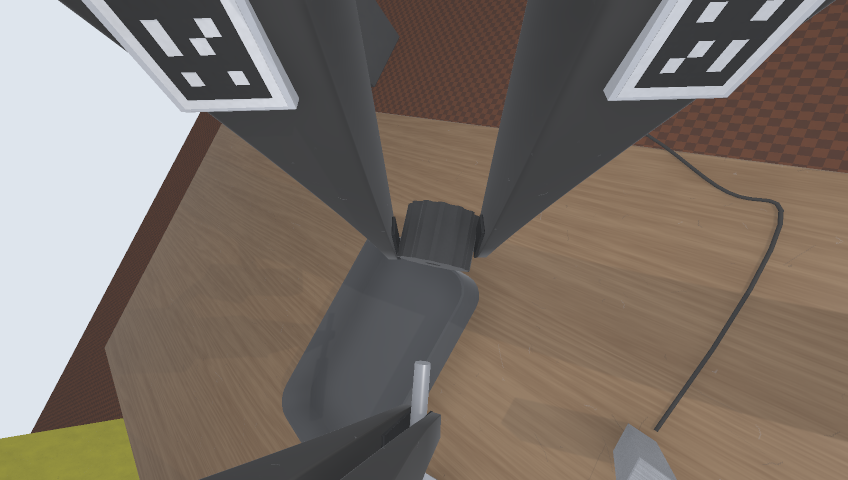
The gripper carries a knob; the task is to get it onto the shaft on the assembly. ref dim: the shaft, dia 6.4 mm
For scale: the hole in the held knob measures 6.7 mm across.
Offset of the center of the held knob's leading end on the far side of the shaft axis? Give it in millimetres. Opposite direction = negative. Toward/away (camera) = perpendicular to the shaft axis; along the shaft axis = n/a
-1
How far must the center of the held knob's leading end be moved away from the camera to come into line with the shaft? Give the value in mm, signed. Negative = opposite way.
1
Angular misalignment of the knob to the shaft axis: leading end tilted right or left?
Left
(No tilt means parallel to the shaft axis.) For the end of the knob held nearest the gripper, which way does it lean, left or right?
right
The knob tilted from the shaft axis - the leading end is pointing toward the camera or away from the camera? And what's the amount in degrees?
1° away
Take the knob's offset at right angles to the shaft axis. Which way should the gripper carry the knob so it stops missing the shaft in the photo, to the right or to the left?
It should carry it to the left.
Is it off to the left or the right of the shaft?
right
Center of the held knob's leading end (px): [432, 264]
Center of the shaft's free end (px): [422, 362]
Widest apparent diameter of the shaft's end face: 16 px
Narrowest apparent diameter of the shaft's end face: 4 px
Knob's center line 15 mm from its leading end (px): [440, 229]
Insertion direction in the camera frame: [-0.08, 0.98, -0.16]
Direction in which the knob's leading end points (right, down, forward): [-0.21, 0.97, -0.14]
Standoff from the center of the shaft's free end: 40 mm
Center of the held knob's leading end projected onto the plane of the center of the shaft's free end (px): [425, 363]
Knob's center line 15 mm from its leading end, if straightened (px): [435, 229]
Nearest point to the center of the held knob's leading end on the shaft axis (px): [430, 264]
